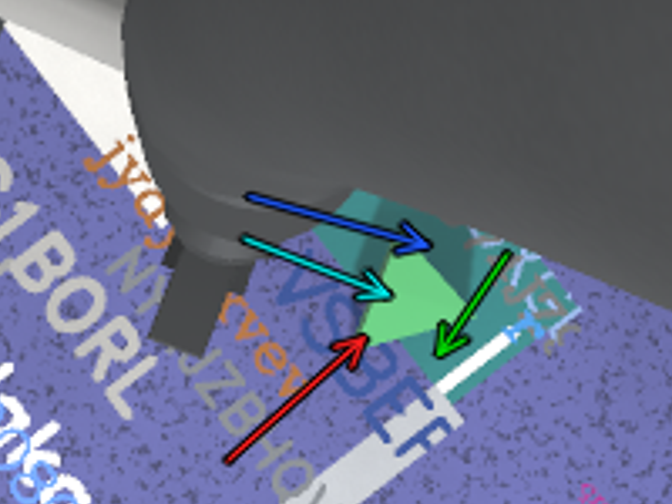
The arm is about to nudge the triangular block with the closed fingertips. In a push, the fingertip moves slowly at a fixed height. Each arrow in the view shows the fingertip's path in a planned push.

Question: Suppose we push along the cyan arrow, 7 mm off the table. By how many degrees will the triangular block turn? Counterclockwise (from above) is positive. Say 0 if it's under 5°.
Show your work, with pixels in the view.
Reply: The push goes from [244, 238] to [387, 294].
In the view, it goes mostly right.
The center of mass is at [406, 301].
The push's line passes through the center of mass.
Pushing right, through the center of mass, slides it with almost no turn.
Answer: 0
